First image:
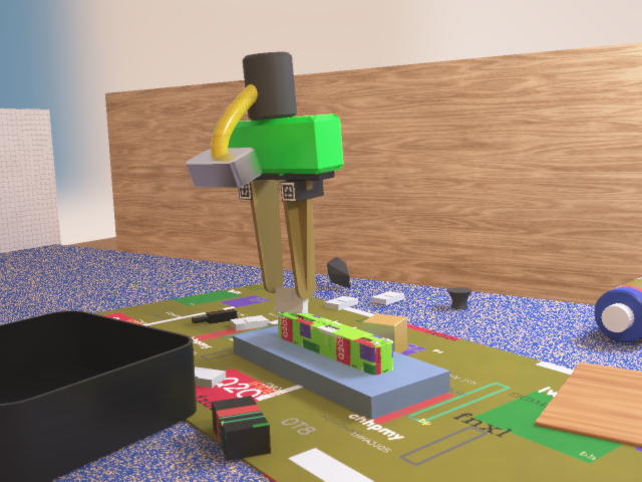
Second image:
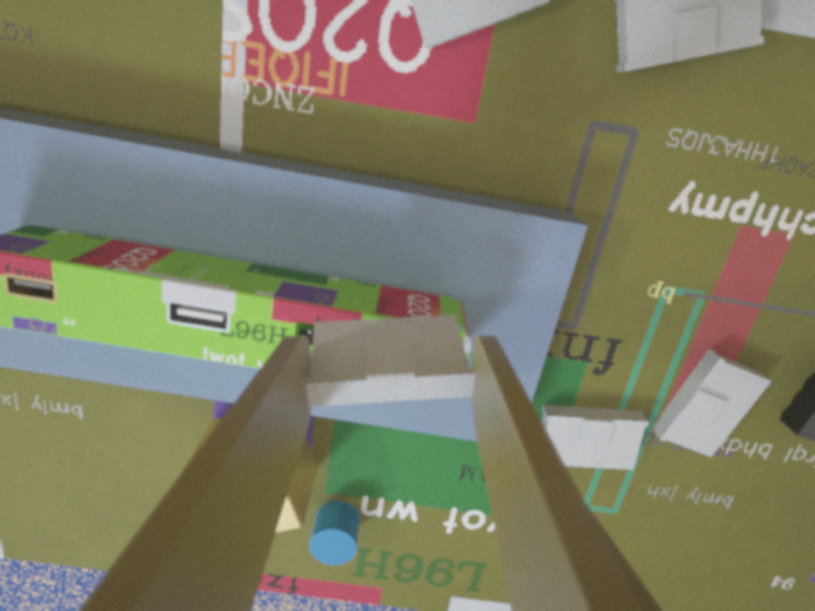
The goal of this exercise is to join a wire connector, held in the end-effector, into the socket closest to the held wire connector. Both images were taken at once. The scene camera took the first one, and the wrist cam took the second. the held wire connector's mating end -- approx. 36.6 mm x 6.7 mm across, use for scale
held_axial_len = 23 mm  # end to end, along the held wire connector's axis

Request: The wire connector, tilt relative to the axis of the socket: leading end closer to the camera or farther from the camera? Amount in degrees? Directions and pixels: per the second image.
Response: Closer, 12°

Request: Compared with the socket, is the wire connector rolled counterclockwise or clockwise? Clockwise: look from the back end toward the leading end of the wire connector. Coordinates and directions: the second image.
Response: Counterclockwise

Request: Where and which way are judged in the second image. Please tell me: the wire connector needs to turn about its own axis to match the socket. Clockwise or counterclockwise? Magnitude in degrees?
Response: Clockwise, 10°

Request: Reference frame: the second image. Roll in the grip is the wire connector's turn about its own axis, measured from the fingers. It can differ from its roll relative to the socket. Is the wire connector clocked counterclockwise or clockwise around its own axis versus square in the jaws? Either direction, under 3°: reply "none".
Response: none

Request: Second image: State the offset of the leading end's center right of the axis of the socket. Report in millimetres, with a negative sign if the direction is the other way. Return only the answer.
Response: 6.0

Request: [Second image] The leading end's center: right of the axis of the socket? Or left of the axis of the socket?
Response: Right

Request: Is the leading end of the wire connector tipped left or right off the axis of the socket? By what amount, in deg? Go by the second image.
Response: Left, 8°

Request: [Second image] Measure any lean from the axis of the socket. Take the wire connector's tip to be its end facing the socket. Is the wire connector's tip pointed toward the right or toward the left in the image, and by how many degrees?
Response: Toward the left, 8°

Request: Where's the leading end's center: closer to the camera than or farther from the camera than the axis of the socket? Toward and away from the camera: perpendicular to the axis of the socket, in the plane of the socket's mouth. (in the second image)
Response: Closer

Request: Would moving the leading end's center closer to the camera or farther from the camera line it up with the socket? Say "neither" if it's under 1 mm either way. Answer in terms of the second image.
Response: Farther
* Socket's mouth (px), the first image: (302, 317)
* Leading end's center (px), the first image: (290, 312)
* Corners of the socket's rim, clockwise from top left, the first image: (287, 314), (293, 312), (317, 320), (310, 322)
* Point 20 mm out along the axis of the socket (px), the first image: (301, 296)
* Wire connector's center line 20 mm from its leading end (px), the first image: (291, 290)
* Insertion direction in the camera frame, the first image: [0.03, 0.99, 0.16]
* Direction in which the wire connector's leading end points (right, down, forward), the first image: [-0.05, 1.00, -0.07]
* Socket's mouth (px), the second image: (360, 343)
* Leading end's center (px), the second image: (386, 328)
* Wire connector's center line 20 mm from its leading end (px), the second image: (390, 381)
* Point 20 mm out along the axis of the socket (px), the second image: (352, 381)
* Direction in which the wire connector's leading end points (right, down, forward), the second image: [-0.09, -0.56, 0.82]
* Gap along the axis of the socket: 4.8 mm
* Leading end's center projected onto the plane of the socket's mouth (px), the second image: (387, 320)
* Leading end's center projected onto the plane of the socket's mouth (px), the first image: (290, 317)
